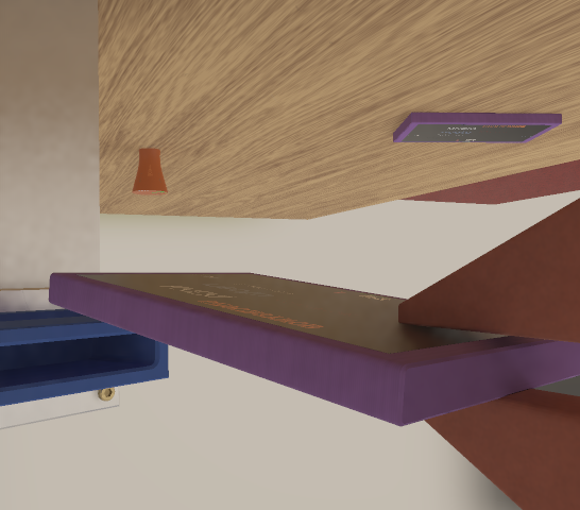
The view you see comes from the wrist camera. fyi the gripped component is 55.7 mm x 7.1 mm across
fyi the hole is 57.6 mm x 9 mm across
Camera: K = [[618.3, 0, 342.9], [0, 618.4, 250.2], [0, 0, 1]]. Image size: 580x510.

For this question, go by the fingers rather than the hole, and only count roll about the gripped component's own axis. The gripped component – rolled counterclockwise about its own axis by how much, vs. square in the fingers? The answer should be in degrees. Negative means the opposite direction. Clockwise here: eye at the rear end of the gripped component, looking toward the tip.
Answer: -0.3
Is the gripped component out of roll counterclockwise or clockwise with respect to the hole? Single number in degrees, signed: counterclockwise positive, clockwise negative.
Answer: 0.0
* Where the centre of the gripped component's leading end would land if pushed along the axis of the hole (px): [140, 286]
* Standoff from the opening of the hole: 8.8 mm
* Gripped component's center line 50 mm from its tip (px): [289, 315]
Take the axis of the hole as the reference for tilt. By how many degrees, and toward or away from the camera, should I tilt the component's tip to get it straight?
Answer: 6.0 degrees, toward the camera.
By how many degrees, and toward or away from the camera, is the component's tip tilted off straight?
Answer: 6.0 degrees, away from the camera.
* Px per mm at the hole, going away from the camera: 4.2
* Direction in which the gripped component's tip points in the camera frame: [-0.72, -0.08, 0.69]
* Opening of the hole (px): [52, 361]
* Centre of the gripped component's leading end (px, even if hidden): [161, 285]
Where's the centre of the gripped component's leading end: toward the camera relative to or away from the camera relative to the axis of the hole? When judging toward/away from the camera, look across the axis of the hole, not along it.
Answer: Away
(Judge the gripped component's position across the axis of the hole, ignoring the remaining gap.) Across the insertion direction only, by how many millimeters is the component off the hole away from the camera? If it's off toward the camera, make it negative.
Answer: +22.2 mm
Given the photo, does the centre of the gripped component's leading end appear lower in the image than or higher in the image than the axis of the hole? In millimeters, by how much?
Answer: Higher, 19.0 mm
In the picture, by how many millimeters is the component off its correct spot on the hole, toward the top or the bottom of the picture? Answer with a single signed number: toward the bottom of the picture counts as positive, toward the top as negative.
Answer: -19.0 mm
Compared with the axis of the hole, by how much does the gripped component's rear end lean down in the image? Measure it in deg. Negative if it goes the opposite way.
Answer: 8.2
